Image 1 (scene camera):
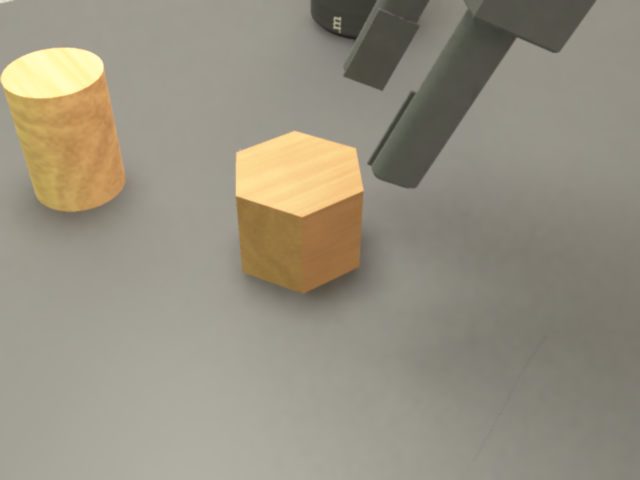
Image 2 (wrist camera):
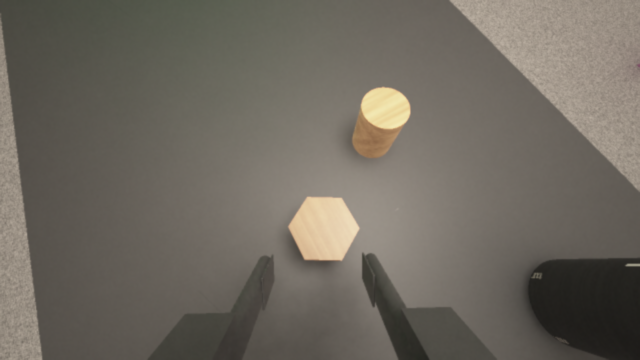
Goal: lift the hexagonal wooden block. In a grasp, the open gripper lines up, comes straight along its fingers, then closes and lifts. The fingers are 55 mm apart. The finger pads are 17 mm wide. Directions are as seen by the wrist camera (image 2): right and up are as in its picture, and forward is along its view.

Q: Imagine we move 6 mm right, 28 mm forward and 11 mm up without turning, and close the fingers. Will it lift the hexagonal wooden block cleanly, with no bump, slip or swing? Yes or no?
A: No

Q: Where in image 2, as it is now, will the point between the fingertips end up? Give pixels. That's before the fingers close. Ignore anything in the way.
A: (325, 238)

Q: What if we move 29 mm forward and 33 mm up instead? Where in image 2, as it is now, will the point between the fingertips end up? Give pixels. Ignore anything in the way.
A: (318, 208)

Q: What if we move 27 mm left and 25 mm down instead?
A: (274, 306)

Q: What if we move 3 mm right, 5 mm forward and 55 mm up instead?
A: (322, 179)

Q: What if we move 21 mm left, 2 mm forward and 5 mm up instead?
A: (284, 257)

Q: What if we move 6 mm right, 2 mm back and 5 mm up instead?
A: (327, 259)

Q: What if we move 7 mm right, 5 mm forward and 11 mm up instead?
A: (328, 246)

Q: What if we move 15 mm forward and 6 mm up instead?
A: (318, 250)
